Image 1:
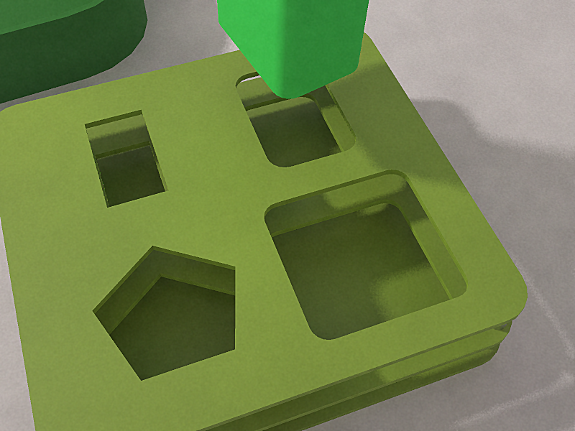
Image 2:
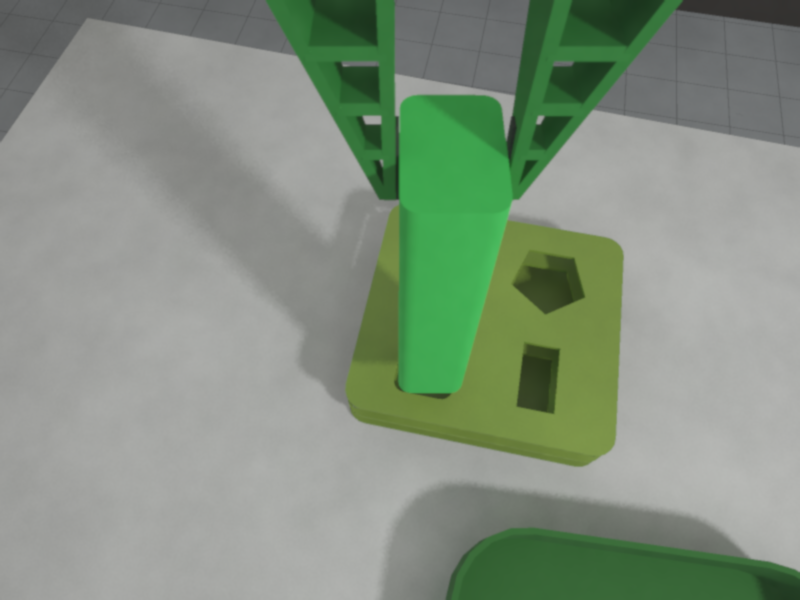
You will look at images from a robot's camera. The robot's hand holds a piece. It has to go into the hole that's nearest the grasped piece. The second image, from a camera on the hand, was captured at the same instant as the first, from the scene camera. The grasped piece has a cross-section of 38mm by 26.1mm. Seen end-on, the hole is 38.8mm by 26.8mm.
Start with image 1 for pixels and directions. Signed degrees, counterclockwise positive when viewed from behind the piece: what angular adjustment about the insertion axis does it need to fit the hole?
-12
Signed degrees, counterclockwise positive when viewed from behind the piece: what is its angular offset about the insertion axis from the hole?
+12
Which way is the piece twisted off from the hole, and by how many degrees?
Counterclockwise, 12°
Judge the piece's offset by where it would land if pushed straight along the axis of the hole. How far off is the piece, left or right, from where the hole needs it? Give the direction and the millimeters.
2.3 mm left
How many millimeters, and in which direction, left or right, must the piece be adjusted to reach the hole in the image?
2.3 mm, right
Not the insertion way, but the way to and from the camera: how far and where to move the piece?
5.4 mm closer to the camera
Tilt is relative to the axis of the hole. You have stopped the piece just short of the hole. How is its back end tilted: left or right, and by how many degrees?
Right, 2°
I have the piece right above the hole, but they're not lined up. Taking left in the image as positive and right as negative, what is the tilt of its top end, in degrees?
-2°
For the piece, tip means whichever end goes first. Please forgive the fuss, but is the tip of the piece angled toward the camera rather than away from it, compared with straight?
No
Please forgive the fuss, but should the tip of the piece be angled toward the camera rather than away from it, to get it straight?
Yes
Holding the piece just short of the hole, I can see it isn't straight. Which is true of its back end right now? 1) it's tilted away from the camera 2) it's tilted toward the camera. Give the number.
2
